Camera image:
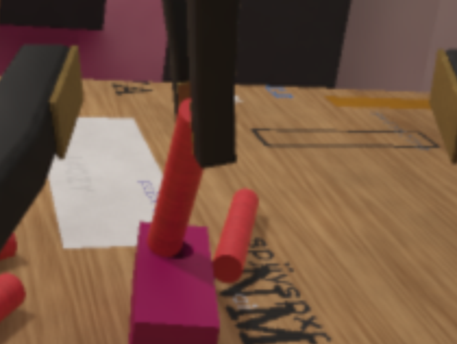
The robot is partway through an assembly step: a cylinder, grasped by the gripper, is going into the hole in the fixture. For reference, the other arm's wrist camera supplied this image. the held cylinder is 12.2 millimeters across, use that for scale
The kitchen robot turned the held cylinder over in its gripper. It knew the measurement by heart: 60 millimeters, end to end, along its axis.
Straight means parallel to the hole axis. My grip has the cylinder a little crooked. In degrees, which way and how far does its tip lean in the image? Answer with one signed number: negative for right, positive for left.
5.0°

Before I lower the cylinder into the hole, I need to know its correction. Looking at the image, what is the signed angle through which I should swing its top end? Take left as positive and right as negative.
5.0°

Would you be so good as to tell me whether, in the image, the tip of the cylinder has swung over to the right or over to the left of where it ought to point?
It has swung 5.0° over to the left.

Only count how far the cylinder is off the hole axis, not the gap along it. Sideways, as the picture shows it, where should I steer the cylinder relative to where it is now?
Further right

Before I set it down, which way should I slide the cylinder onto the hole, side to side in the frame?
Right

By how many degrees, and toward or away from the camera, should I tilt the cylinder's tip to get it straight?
21.0 degrees, toward the camera.
